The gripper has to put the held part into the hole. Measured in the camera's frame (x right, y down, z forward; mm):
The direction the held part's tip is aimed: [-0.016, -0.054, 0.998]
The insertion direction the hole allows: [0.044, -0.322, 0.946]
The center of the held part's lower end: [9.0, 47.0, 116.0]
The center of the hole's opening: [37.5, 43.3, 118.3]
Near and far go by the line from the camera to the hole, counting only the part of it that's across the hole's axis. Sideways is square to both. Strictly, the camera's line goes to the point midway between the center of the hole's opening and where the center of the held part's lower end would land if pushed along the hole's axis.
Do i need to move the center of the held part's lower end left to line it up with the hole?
No
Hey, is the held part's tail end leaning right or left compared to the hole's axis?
Right
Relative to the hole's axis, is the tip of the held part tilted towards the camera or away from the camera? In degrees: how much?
Away, 15°
